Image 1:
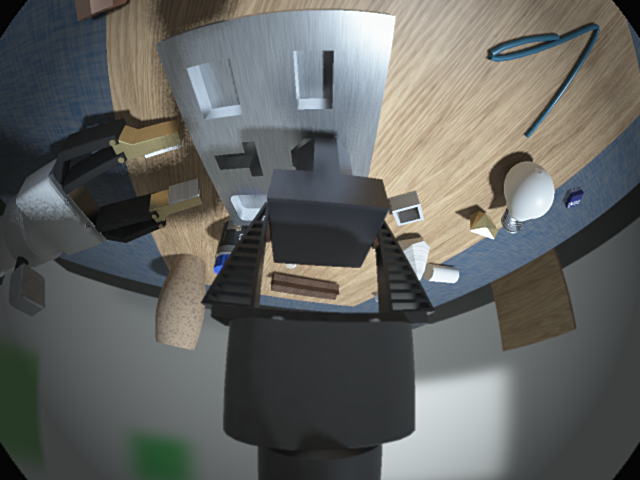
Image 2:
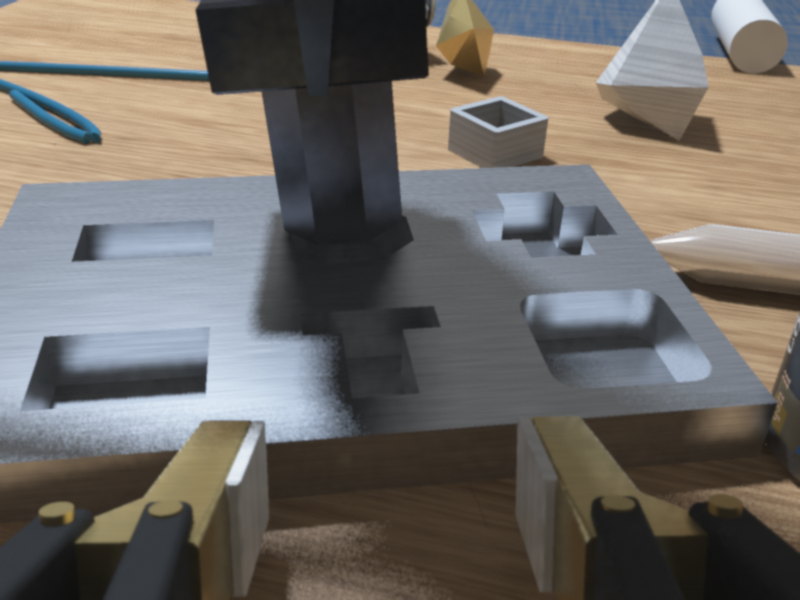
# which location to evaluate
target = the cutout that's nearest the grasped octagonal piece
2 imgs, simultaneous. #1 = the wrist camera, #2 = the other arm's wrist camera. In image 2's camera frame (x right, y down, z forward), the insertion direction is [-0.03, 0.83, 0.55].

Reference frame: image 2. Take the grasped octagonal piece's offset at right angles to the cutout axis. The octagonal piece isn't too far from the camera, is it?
Yes, it is.
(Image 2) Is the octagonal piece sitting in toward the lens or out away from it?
out
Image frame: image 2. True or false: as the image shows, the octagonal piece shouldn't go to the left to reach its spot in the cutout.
True
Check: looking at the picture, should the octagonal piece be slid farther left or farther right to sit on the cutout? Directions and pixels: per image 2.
Farther right
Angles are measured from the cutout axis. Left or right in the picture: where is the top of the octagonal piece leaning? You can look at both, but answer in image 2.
Left
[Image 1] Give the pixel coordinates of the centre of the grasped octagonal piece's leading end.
(323,159)
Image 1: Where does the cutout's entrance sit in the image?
(316,158)
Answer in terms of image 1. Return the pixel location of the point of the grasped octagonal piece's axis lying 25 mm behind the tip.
(323,182)
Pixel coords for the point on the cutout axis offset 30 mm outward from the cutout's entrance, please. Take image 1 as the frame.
(315,190)
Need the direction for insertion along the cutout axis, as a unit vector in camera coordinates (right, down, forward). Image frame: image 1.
[0.01, -0.87, 0.50]
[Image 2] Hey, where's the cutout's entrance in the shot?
(351,230)
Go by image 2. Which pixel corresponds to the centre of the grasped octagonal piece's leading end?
(343,214)
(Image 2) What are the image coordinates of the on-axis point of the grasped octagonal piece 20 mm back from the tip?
(336,149)
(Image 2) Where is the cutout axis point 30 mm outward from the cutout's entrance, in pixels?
(351,131)
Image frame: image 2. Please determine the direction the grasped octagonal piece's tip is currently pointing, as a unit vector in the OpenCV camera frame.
[0.07, 0.83, 0.56]
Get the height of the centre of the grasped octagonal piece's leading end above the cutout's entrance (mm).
3.0 mm
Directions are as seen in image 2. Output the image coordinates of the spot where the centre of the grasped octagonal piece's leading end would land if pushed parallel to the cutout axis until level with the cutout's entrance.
(343,223)
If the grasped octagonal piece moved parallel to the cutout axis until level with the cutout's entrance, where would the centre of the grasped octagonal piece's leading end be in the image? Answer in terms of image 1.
(323,156)
